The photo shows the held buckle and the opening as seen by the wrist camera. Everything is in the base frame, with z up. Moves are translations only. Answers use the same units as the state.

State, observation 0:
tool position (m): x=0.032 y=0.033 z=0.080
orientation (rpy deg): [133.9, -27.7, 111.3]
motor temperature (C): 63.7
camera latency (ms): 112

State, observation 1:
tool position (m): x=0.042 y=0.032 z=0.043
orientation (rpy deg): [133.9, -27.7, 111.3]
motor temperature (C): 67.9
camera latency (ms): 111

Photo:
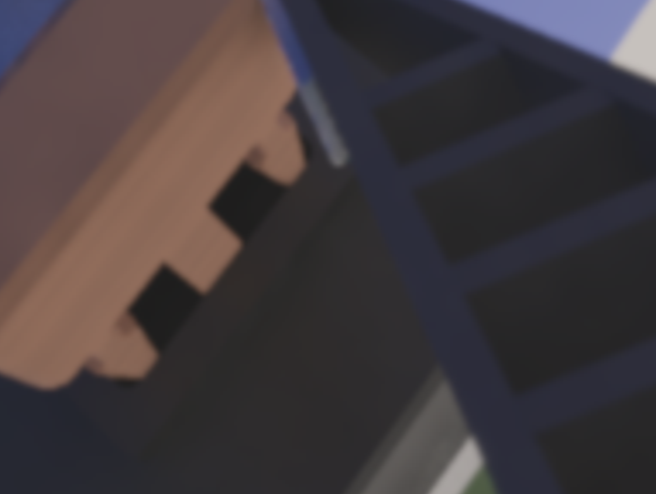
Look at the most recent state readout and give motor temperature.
67.9 C

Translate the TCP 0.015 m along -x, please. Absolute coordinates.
x=0.027 y=0.032 z=0.043
